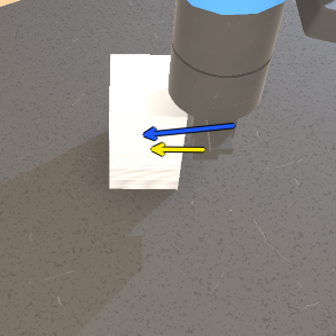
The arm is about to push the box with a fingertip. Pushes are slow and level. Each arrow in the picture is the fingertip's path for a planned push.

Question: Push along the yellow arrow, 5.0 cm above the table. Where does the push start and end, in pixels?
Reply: From [203, 149] to [153, 149]

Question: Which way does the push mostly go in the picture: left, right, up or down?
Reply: left

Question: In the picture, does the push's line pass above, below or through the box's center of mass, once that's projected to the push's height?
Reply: Below it

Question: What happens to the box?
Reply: It slides, and turns clockwise by about 25° (seen from above).
